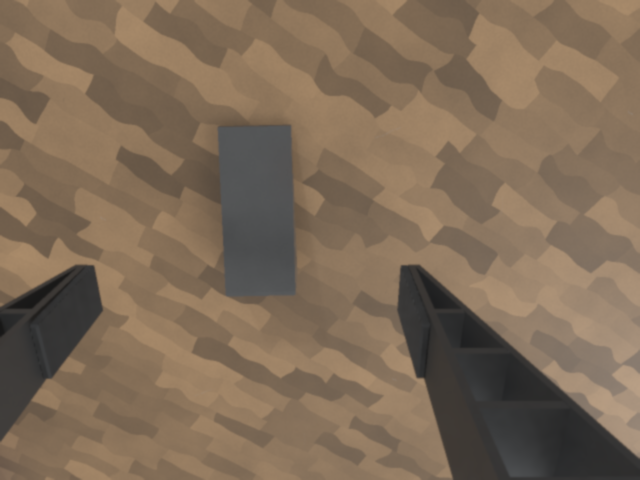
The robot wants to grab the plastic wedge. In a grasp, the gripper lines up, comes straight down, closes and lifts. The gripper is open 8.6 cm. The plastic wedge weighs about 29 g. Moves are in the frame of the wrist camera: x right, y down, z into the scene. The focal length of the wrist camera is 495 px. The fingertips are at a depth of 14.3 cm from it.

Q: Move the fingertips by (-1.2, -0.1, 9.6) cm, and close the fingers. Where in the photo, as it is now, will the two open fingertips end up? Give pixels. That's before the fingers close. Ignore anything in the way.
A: (164, 265) and (342, 265)

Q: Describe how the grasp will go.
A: It's held firmly, and lifts cleanly.

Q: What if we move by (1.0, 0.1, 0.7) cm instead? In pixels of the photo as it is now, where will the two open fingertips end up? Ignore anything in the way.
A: (141, 290) and (427, 290)

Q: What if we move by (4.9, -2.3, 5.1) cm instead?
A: (284, 215) and (504, 215)

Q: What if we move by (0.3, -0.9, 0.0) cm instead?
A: (111, 257) and (410, 257)

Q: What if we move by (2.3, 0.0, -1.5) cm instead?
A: (162, 293) and (496, 293)

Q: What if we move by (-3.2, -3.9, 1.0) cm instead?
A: (12, 158) and (291, 158)
